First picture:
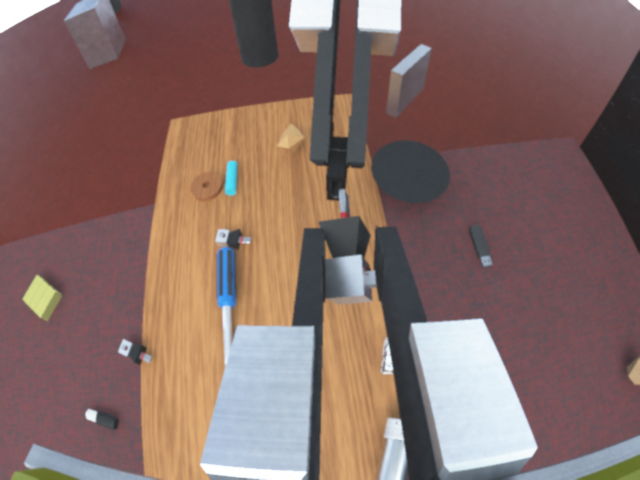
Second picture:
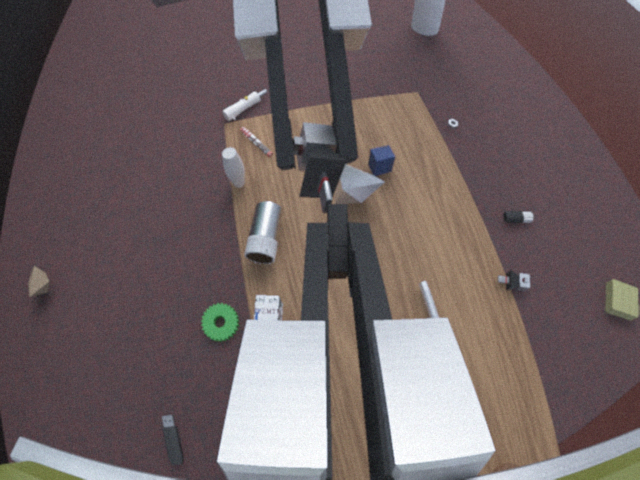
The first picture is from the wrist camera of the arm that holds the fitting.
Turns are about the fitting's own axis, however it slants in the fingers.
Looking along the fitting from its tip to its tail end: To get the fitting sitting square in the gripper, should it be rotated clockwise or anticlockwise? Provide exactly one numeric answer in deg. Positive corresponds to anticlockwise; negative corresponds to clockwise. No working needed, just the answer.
16

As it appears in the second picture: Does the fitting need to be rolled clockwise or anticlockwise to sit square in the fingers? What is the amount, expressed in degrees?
16° anticlockwise

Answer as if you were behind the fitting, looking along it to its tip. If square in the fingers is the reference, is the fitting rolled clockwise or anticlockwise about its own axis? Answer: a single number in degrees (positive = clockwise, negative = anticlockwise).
-16

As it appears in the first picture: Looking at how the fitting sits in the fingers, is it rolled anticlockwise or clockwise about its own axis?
anticlockwise
